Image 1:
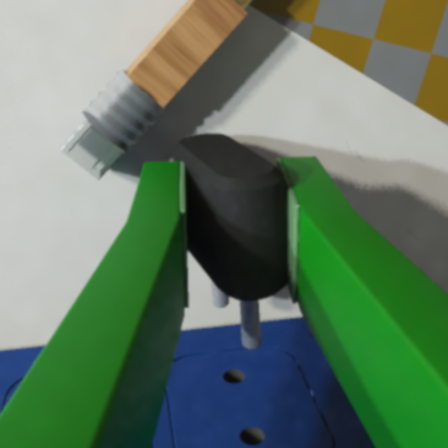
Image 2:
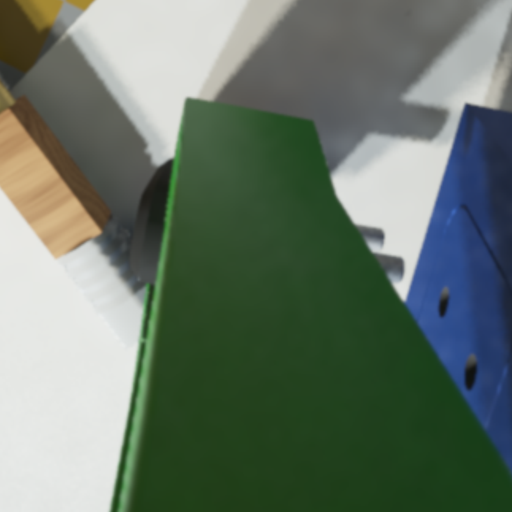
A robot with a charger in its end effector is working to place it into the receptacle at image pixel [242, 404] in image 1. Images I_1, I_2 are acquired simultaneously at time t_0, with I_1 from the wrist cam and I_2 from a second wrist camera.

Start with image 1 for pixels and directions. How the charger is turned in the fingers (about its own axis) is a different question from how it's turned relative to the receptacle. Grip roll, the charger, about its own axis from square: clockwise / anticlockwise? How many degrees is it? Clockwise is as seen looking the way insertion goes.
Anticlockwise, 18°
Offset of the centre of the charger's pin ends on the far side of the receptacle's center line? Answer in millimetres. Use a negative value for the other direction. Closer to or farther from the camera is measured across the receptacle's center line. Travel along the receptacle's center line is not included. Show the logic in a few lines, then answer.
Image 1: tip at (235, 323), receptacle at (242, 404)
Image 2: tip at (392, 254), receptacle at (456, 334)
Let g be the gap along the axis, d the offset away from image 1's camera, and s the offset to the right in image 1
s ≈ -1.0 mm
In image 1 it looks 17.8 mm out along the axis: 0.78 g + 0.63 d = 17.8
In image 2 it looks -11.0 mm across the axis (down is positive): -0.64 d - 0.77 s = -11.0
Solving: g = 8.0 mm, d = 18.4 mm
Answer: 18.4
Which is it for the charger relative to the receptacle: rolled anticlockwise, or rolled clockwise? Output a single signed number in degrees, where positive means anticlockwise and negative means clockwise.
12
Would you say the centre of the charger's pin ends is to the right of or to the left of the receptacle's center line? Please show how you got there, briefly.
Tip at (235, 323), receptacle at (242, 404)
Gap along the axis ≈ 8.1 mm
Pushed straight in, it lands at (236, 352)
Its miss has a component of 4.3 px to the left
Scale that way ≈ 4.36 px/mm
Offset = 4.3 / 4.36 = 1.0 mm
Answer: Left
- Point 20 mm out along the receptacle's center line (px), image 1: (240, 322)
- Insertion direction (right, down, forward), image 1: [0.04, 0.97, 0.25]
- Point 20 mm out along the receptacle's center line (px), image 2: (327, 307)
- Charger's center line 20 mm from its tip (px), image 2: (277, 234)
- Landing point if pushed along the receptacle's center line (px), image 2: (437, 264)
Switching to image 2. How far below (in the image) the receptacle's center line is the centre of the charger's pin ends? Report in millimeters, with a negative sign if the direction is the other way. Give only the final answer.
-10.4
